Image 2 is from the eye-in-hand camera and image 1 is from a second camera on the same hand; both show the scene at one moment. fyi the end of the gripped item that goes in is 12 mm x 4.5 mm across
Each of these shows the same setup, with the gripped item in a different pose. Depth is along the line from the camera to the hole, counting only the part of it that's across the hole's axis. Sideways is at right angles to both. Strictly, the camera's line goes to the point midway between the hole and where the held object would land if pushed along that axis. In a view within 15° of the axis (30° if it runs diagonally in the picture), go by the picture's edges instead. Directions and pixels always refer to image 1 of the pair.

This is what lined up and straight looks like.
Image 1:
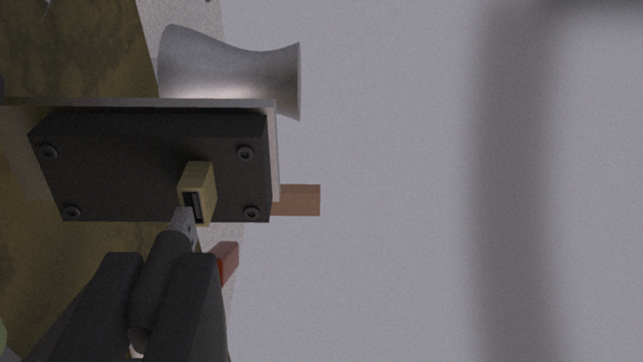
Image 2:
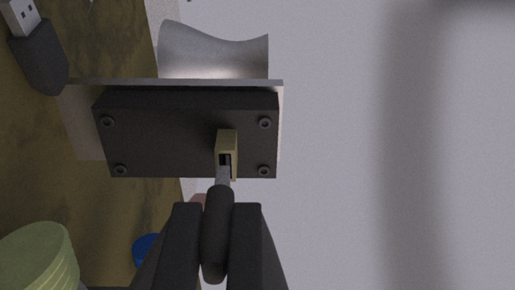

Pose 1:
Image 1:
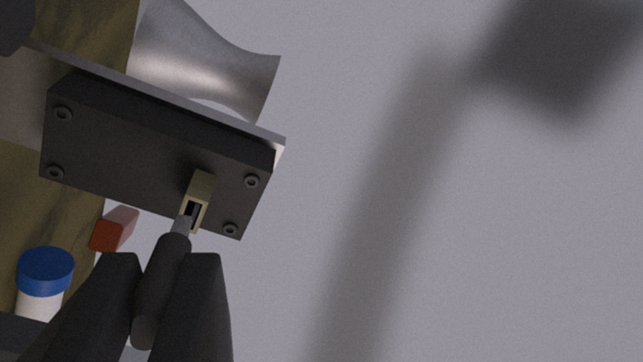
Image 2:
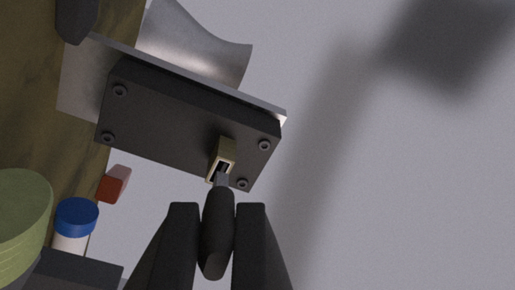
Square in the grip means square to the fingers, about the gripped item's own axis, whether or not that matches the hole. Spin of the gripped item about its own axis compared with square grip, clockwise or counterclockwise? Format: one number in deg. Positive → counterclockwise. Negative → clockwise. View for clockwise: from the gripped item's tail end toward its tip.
-16

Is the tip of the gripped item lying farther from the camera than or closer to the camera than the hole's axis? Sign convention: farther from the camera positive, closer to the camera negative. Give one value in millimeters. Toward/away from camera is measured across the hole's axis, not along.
-4
